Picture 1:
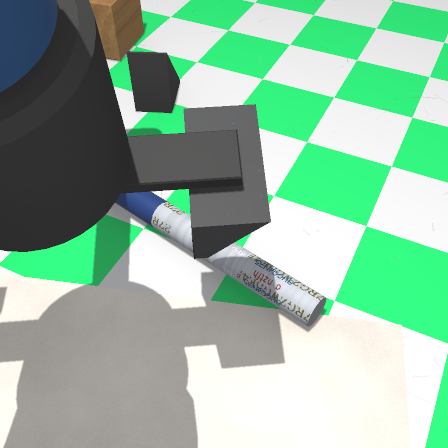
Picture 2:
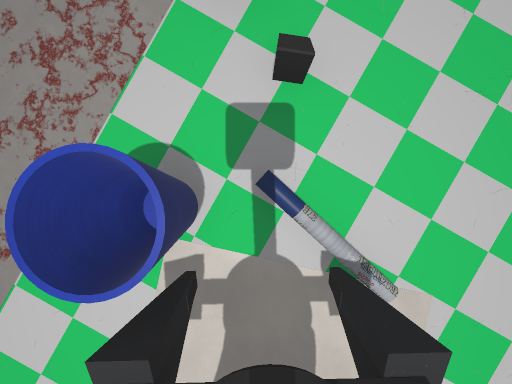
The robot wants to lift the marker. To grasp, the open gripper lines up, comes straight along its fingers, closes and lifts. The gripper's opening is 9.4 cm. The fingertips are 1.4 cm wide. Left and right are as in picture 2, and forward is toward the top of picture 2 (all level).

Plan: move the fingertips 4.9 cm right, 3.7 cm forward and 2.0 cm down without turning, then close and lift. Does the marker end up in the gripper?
No.
